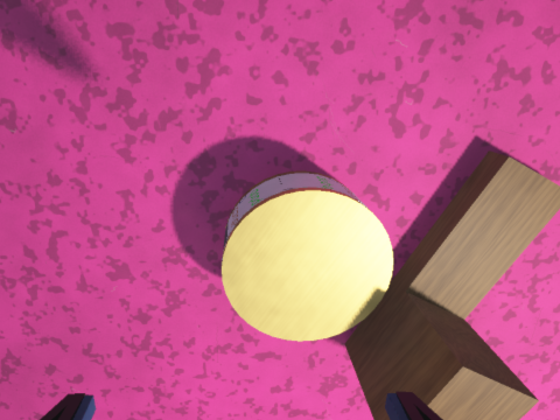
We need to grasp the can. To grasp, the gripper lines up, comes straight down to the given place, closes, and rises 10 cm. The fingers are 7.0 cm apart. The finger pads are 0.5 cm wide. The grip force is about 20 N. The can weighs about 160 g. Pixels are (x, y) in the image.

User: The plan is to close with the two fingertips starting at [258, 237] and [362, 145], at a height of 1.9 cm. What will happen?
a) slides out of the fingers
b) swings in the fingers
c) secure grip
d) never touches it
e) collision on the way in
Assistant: e
